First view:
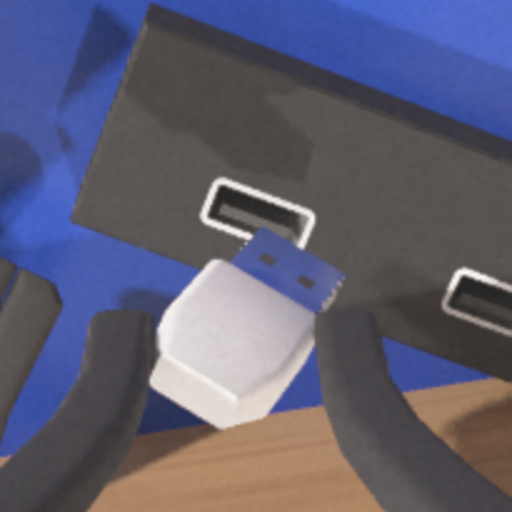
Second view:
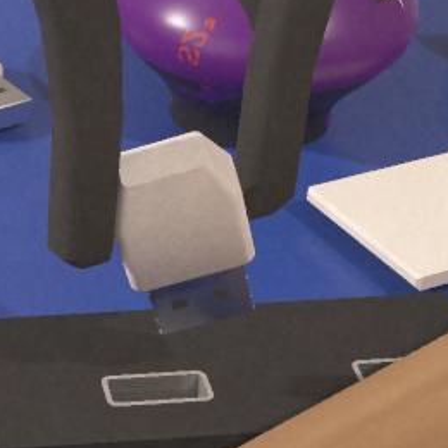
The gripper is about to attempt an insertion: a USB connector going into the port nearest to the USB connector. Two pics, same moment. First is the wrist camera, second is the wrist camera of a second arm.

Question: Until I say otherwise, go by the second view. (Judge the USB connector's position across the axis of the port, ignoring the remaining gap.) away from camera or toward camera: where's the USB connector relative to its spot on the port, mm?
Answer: away from camera, 1.3 mm

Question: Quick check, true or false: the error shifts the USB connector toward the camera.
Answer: False

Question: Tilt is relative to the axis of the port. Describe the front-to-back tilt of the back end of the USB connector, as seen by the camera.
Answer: Leaning toward the camera

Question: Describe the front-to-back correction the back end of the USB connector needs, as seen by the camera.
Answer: Leaning away from the camera

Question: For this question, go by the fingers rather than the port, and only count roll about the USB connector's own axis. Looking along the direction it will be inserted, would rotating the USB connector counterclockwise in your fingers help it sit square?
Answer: Yes

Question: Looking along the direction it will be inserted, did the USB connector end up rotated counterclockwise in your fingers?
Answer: No

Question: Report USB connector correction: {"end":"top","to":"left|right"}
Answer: {"end":"top","to":"right"}

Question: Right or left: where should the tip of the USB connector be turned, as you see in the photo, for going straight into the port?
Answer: left

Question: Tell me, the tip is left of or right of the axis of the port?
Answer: Right
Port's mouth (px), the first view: (258, 217)
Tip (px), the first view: (297, 262)
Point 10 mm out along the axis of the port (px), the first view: (259, 242)
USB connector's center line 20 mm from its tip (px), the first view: (231, 344)
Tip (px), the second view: (204, 309)
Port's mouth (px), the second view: (157, 388)
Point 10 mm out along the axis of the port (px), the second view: (163, 325)
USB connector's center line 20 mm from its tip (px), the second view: (177, 213)
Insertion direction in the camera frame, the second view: [-0.01, 0.80, 0.60]
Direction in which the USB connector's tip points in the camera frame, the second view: [0.28, 0.51, 0.81]
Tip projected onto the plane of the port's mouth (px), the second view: (195, 386)
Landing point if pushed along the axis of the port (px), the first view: (294, 230)
